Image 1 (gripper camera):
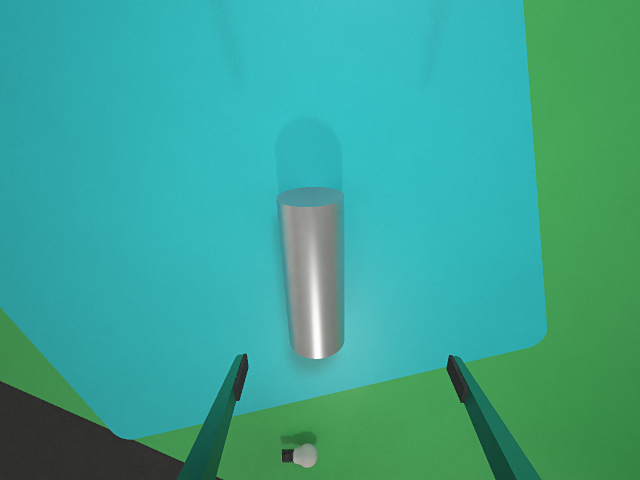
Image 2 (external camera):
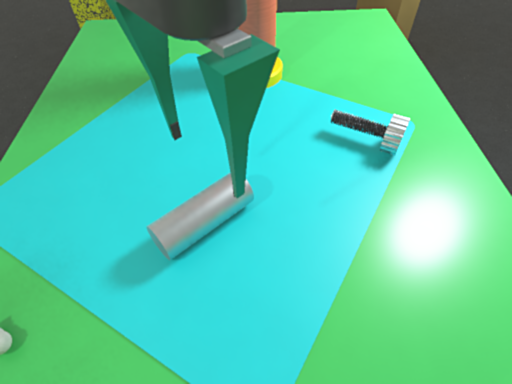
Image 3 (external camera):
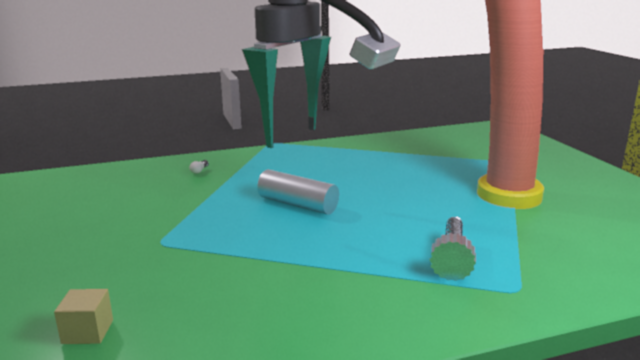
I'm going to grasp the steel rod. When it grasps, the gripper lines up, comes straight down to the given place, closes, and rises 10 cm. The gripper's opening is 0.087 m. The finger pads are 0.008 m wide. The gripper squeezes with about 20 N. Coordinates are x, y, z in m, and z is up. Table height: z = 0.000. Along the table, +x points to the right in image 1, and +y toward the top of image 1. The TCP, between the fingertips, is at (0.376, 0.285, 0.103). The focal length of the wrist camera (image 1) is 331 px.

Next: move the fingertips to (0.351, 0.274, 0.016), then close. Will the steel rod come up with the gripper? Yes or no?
Yes

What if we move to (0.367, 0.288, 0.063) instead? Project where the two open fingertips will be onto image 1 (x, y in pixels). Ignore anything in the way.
(246, 301) and (406, 302)

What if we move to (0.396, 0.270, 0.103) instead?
(294, 386) and (485, 387)

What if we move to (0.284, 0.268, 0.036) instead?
(129, 301) and (263, 302)

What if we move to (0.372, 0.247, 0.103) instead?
(246, 419) and (425, 421)

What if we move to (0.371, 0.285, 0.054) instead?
(257, 296) and (409, 296)

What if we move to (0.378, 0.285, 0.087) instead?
(257, 335) and (439, 336)

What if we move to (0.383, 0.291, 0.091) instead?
(267, 332) and (455, 333)

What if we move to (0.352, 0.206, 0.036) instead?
(243, 373) and (364, 374)
